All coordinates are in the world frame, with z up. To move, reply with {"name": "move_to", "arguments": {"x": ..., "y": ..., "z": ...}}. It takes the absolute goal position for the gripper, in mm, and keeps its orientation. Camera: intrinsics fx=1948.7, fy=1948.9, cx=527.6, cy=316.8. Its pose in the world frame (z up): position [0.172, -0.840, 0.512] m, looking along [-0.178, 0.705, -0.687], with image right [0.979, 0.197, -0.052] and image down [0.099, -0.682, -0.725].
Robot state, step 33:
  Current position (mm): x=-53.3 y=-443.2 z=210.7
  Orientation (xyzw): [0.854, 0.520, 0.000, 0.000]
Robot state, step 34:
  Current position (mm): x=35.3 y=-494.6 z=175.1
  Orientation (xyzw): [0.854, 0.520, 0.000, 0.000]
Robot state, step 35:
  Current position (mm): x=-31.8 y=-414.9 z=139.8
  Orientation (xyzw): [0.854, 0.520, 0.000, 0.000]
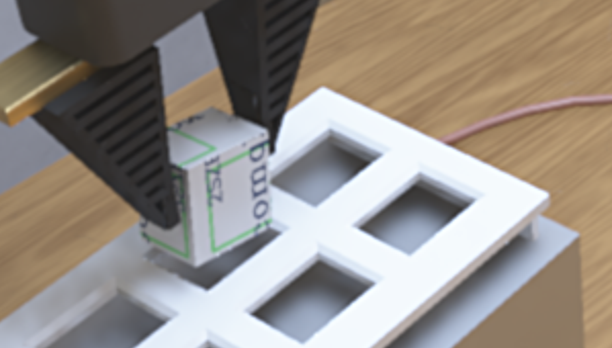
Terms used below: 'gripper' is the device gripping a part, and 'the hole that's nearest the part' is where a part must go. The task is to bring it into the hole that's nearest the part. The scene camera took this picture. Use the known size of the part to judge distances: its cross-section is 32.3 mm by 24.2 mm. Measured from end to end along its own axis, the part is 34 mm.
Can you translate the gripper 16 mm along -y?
{"name": "move_to", "arguments": {"x": -31.8, "y": -430.9, "z": 139.8}}

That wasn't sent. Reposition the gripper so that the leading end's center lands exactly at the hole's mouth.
{"name": "move_to", "arguments": {"x": -30.1, "y": -413.5, "z": 135.2}}
